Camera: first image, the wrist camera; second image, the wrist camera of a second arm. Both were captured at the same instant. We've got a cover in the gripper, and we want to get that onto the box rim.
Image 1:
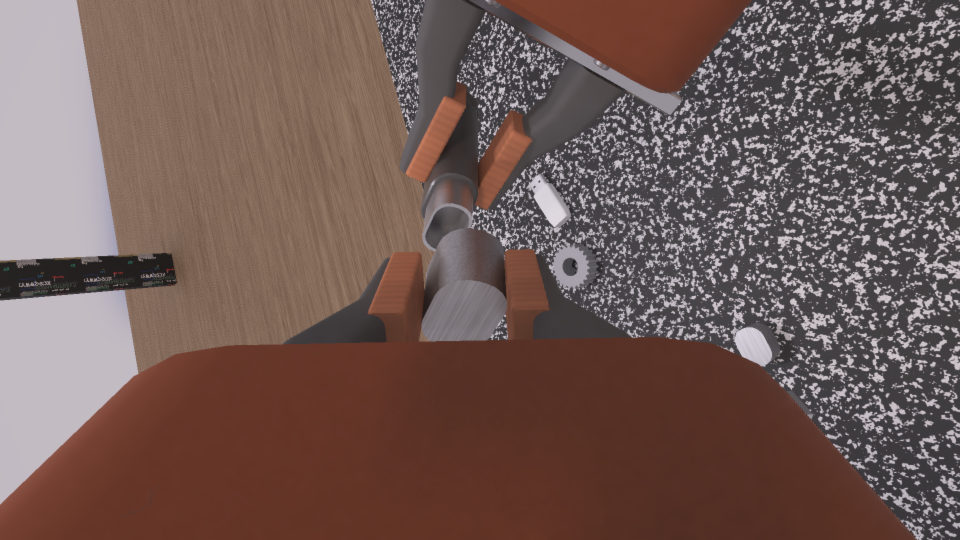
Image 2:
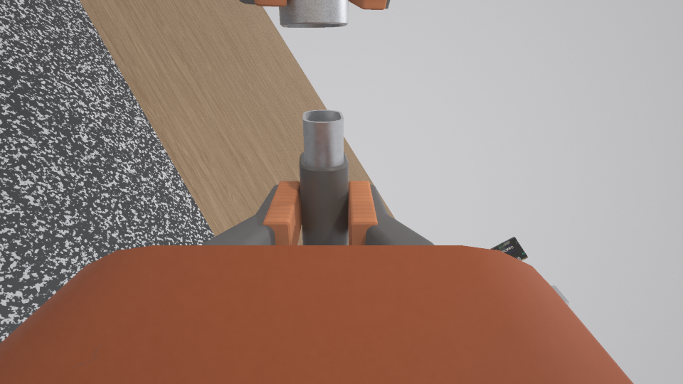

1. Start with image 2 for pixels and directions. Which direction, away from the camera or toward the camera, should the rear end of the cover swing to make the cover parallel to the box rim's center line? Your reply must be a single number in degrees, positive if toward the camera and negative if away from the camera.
1
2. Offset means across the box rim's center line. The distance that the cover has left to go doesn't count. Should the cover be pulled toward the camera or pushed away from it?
pushed
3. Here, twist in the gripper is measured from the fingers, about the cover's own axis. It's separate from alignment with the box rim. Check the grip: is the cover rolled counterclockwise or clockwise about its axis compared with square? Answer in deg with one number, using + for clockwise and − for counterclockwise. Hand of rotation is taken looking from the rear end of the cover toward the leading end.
23
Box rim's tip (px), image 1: (447, 229)
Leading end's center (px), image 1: (464, 263)
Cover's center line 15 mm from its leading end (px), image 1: (463, 306)
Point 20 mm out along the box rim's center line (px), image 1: (443, 272)
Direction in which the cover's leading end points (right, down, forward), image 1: [0.00, -0.68, 0.74]
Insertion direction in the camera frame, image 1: [0.00, -0.66, 0.75]
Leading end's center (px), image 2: (313, 26)
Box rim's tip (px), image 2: (322, 115)
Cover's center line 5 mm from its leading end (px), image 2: (313, 4)
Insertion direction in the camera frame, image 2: [0.00, 0.92, 0.39]
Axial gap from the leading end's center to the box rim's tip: 26 mm
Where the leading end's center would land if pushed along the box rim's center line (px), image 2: (316, 122)
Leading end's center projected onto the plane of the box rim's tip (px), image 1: (466, 207)
